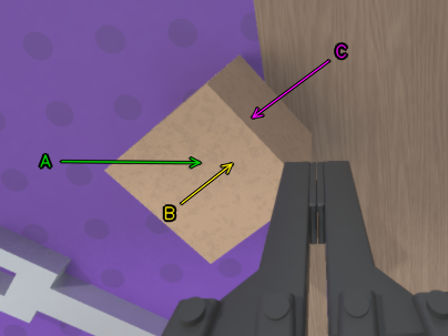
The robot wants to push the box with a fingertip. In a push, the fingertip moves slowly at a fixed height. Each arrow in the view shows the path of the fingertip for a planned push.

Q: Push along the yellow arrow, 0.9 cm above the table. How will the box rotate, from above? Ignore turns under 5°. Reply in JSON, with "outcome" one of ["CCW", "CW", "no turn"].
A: {"outcome": "CCW"}
